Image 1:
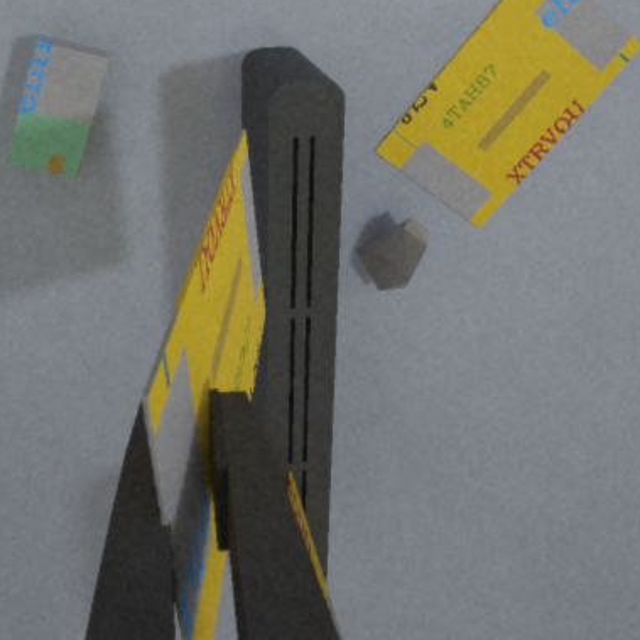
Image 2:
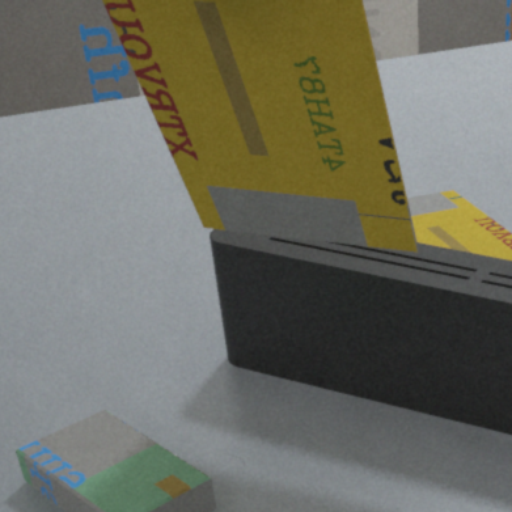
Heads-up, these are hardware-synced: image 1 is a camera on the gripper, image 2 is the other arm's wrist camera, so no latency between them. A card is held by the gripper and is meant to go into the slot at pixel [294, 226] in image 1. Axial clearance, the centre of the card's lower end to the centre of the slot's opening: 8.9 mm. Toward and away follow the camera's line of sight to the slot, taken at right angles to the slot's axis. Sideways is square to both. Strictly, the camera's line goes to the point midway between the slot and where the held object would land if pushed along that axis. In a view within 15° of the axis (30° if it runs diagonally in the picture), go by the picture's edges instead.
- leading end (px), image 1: [254, 224]
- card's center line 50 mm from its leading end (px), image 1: [220, 365]
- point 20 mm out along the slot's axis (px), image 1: [317, 269]
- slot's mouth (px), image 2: [366, 257]
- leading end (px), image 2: [308, 238]
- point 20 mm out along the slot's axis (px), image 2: [362, 177]
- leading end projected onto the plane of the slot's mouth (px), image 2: [311, 274]
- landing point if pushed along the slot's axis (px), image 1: [246, 207]
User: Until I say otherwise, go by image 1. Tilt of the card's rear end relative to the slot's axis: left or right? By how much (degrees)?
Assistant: left, 18°
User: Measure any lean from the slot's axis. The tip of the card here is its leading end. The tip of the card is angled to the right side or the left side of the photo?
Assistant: It is angled to the right side.
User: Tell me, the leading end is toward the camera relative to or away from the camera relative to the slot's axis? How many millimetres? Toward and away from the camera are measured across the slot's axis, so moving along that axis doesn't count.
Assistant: toward, 12.2 mm
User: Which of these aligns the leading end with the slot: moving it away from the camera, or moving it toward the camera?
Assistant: away
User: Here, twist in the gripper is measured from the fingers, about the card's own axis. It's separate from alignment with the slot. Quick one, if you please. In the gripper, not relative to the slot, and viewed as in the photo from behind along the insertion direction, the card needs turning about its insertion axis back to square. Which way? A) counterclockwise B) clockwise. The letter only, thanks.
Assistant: B
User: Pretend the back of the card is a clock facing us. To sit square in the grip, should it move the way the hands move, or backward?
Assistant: It should move the way the hands move, 6°.
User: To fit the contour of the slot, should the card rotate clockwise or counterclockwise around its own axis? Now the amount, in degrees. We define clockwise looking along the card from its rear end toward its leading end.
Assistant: clockwise, 6°
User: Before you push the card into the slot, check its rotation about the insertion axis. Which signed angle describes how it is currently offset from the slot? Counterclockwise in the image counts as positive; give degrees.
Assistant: +6°
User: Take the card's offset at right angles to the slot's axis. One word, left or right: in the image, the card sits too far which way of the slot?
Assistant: left
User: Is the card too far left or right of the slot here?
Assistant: left
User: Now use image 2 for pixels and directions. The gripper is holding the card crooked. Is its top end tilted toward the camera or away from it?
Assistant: toward
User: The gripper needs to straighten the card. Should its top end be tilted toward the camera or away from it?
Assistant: away
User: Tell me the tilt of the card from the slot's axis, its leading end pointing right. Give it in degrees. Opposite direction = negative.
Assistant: 10
